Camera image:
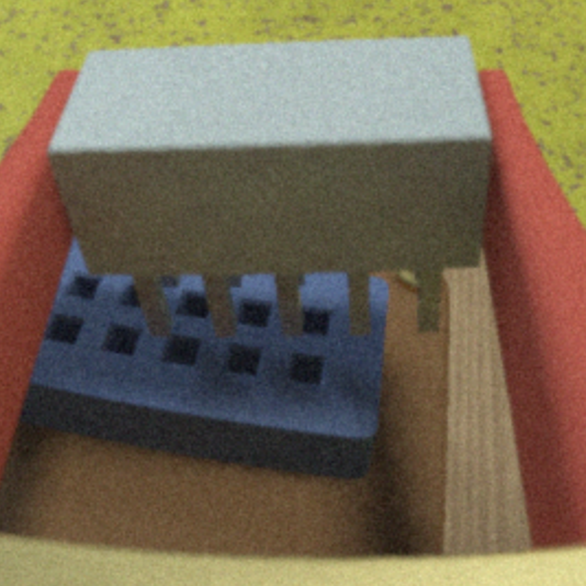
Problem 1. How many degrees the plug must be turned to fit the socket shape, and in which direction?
6° clockwise
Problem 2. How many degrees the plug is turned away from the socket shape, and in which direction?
6° counterclockwise
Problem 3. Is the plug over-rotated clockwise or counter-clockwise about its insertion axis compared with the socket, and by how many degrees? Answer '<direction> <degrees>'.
counter-clockwise 6
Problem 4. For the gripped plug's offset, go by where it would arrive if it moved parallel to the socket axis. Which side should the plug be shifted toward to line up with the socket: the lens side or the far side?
the far side
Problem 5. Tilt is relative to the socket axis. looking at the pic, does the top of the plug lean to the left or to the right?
left
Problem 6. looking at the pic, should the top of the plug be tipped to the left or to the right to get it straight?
right
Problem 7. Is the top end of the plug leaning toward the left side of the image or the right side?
Left side
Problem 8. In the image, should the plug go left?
Yes
